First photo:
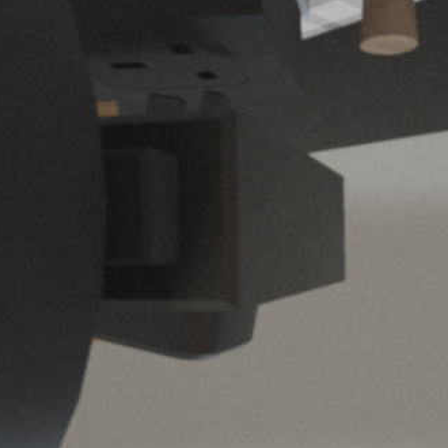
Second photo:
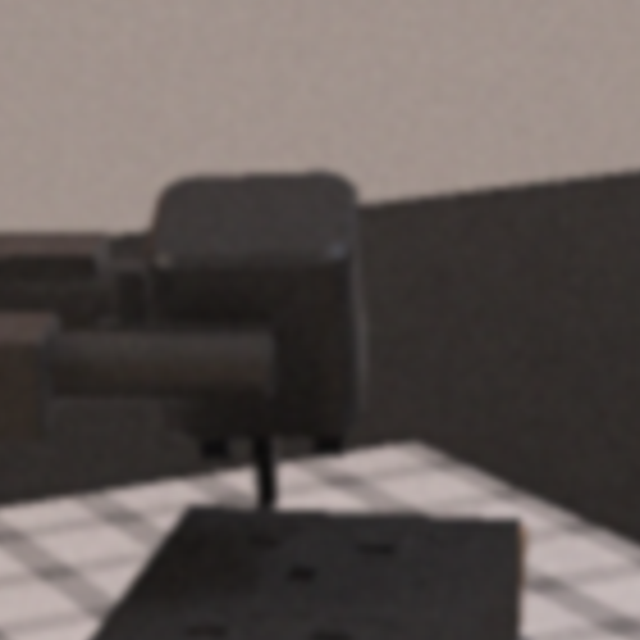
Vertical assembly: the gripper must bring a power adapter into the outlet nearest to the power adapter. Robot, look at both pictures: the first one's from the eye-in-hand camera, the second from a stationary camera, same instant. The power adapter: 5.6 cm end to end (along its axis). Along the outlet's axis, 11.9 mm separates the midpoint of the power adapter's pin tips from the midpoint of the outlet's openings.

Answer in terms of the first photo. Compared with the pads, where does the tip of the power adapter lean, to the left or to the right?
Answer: right

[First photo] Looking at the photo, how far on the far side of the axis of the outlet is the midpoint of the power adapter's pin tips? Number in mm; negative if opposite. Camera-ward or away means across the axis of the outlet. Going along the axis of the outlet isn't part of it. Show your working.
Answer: The first photo: tip at (197, 101), outlet at (156, 64)
The second photo: tip at (270, 479), outlet at (309, 561)
Let g be the gap along the axis, d the offset away from the first photo's camera, and s the offset to the right in the first photo
s ≈ 9.4 mm
In the first photo it looks 7.7 mm out along the axis: 0.96 g + 0.28 d - 0.01 s = 7.7
In the second photo it looks -7.1 mm across the axis (right is positive): 0.88 d + 0.47 s = -7.1
Solving: g = 11.9 mm, d = -13.1 mm
Answer: -13.1

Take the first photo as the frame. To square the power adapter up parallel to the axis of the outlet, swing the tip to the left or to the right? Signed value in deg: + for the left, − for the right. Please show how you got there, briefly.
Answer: Tip at (197, 101)
50 mm back along its center line: (157, 309)
If it were straight, that would be at (201, 313)
The difference has a component of 43.4 px to the left
At about 4.36 px/mm, that's 43.4 / 4.36 = 10.0 mm
Its tail end leans asin(10.0 / 50) = 12° that way, so its tip points to the right
Answer: 12

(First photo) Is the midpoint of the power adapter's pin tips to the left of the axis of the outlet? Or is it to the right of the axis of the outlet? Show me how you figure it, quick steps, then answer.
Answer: Tip at (197, 101), outlet at (156, 64)
Gap along the axis ≈ 11.9 mm
Pushed straight in, it lands at (196, 50)
Its miss has a component of 40.0 px to the right
Scale that way ≈ 4.25 px/mm
Offset = 40.0 / 4.25 = 9.4 mm
Answer: right

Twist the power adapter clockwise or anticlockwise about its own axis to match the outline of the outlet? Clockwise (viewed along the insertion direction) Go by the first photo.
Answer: clockwise

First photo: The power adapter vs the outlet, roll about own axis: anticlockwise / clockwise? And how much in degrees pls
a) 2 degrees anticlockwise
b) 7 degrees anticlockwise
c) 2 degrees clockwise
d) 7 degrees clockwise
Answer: b

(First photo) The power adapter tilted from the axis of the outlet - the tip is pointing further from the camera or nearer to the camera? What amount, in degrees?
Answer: 4 degrees nearer

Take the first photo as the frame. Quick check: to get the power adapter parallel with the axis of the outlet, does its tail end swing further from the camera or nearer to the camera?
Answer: nearer
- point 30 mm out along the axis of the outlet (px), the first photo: (159, 184)
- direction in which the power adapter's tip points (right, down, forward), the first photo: [0.19, -0.98, -0.02]
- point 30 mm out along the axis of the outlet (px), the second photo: (306, 408)
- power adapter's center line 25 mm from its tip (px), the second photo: (262, 363)
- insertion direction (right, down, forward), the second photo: [0.04, 0.97, 0.22]
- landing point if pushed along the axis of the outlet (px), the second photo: (271, 537)

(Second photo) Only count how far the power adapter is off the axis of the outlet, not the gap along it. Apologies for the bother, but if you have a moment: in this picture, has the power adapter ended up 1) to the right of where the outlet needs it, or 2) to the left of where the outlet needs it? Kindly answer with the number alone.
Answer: 2

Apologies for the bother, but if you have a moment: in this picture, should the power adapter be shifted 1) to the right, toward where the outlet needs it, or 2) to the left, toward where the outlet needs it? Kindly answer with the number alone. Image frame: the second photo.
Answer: 1

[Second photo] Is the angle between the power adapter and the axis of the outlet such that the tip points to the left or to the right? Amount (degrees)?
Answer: 2 degrees right

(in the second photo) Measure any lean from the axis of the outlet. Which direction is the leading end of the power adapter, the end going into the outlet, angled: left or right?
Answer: right

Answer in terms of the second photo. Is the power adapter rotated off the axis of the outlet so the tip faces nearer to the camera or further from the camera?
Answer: further
